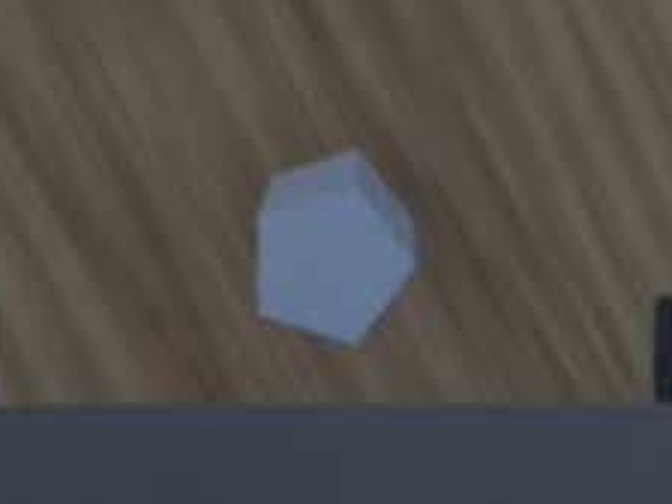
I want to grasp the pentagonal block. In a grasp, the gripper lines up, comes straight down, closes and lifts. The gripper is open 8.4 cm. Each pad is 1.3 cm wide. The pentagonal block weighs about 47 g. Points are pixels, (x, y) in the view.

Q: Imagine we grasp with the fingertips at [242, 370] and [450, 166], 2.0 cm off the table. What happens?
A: It's held firmly, and lifts cleanly.
